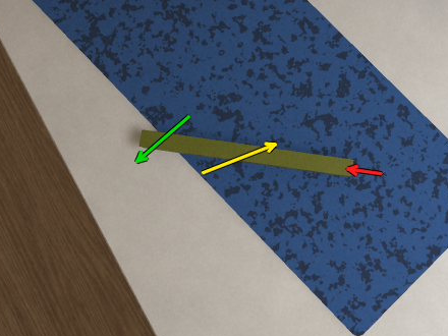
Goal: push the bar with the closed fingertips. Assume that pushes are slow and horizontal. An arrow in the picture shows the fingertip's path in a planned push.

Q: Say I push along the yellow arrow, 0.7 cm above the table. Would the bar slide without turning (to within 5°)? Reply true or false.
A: true

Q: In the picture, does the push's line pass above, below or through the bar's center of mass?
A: Through it

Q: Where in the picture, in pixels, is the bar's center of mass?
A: (247, 153)

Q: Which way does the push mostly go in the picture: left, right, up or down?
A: right

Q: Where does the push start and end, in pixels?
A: From (203, 172) to (274, 144)
